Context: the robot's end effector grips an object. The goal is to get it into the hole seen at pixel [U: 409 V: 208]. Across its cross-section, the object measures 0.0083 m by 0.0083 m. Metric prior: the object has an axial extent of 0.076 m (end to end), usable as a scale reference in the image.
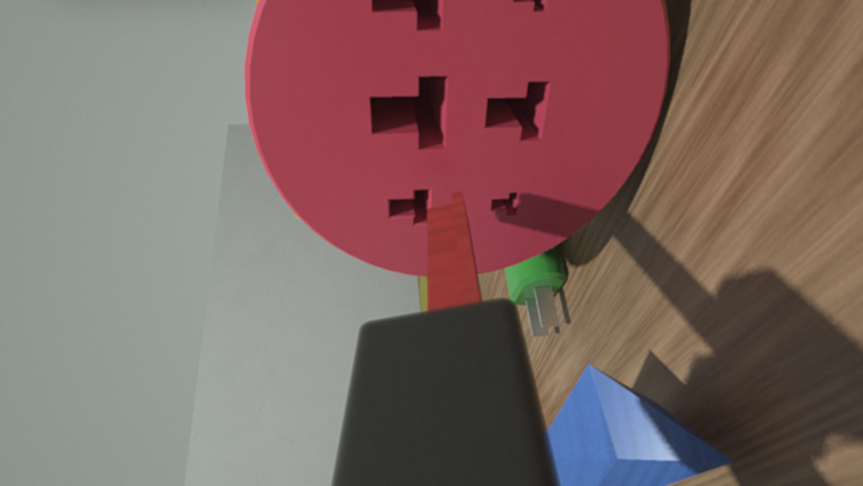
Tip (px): (447,211)
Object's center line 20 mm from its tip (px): (451,258)
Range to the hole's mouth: 11.4 cm
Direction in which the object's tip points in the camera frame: [-0.01, -0.49, 0.87]
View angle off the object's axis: 25.6°
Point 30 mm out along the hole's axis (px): (420,292)
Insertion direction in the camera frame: [-0.10, -0.59, 0.80]
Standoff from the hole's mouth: 9.0 mm
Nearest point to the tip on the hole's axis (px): (412,229)
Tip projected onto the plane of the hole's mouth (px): (442,191)
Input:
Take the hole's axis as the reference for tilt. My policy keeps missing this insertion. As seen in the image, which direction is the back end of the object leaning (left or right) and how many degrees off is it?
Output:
Left, 4.4 degrees
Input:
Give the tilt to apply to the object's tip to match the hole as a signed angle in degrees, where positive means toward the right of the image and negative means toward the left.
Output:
-4.4°
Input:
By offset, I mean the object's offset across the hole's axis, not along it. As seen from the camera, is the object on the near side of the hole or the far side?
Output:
near
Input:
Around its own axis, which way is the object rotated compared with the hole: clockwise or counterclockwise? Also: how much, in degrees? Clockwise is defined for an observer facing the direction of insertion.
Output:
13.7° counterclockwise
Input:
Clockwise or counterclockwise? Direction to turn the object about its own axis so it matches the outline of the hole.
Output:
Clockwise
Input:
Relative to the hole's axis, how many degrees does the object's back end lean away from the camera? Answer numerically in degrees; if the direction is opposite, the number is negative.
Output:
-7.8
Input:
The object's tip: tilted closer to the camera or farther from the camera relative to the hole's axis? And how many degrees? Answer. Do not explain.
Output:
7.8° farther
